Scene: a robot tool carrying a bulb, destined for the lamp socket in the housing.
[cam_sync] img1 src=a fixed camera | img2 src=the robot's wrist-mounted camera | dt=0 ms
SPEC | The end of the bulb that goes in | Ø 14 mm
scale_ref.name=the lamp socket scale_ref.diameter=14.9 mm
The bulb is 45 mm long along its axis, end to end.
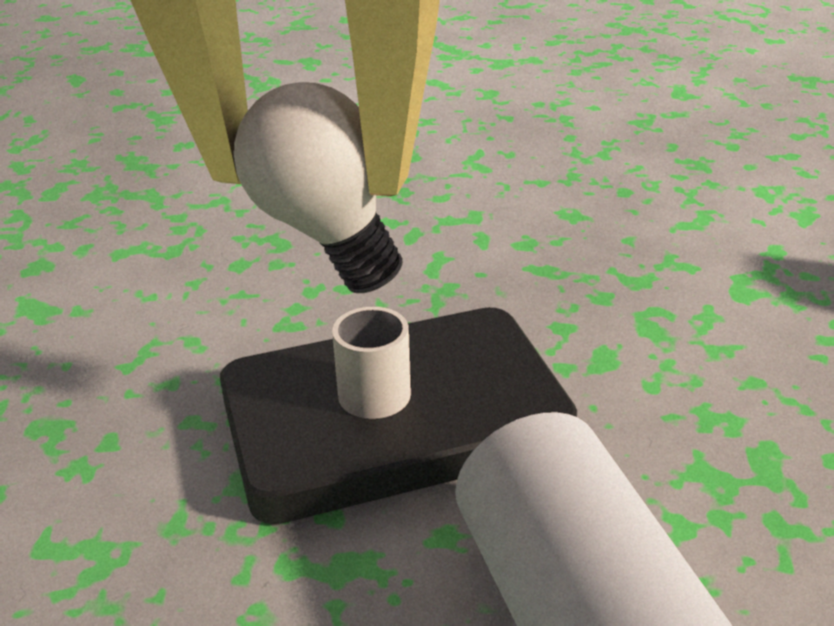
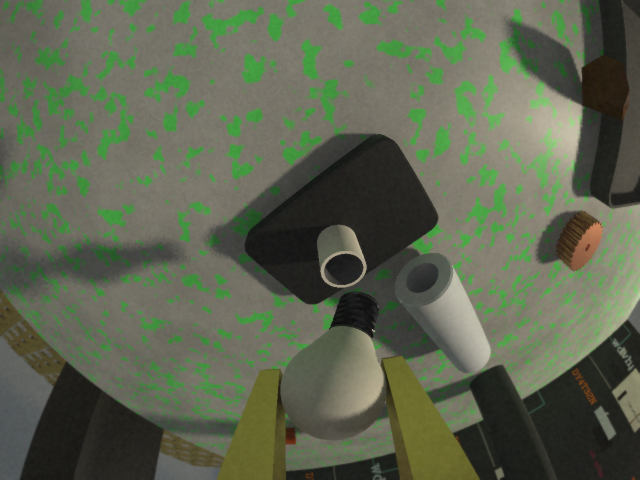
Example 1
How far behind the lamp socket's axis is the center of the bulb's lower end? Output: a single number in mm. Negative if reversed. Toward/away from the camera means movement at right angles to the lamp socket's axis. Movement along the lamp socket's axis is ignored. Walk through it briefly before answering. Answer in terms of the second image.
The second image: leading end at x=359, y=304, lamp socket at x=343, y=270
The first image: leading end at x=375, y=274, lamp socket at x=370, y=328
Let g be the gap along the axis, d the offset away from the second image's camera, and s the offset to the right in the second image
s ≈ 2.3 mm
In the second image it looks 12.4 mm out along the axis: 0.63 g + 0.78 d - 0.01 s = 12.4
In the first image it looks 11.6 mm out along the axis: 0.81 g - 0.58 d - 0.1 s = 11.6
Solving: g = 16.5 mm, d = 2.6 mm
So: 2.6

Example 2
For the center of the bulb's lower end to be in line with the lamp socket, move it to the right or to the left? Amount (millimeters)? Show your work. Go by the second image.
Leading end at x=359, y=304, lamp socket at x=343, y=270
Gap along the axis ≈ 16.5 mm
Pushed straight in, it lands at x=351, y=273
Its miss has a component of 6.1 px to the right
Scale that way ≈ 2.66 px/mm
Offset = 6.1 / 2.66 = 2.3 mm
So: Left, 2.3 mm

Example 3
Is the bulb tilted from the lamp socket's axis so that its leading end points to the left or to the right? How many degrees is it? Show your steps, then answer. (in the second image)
Leading end at x=359, y=304
30 mm back along its center line: x=334, y=387
If it were straight, that would be at x=380, y=383
The difference has a component of 45.9 px to the left
At about 3.81 px/mm, that's 45.9 / 3.81 = 12.0 mm
Its back end leans asin(12.0 / 30) = 24° that way, so its leading end points to the right
So: Right, 24°

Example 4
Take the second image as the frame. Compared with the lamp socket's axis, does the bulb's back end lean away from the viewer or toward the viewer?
Away

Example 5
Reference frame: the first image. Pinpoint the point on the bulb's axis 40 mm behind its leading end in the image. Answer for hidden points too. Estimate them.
x=283, y=116

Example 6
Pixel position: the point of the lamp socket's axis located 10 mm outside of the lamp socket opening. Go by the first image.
x=368, y=292

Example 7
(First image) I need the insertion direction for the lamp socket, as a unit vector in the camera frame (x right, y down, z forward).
[0.02, 0.82, 0.58]

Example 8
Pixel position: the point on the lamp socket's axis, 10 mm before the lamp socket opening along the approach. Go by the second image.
x=348, y=287

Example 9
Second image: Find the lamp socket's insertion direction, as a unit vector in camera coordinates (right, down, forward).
[-0.08, -0.52, 0.85]

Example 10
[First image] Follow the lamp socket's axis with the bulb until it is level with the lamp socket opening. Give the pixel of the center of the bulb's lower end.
x=378, y=335

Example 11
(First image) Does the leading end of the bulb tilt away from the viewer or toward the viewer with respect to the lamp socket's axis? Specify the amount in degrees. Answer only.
Toward, 2°
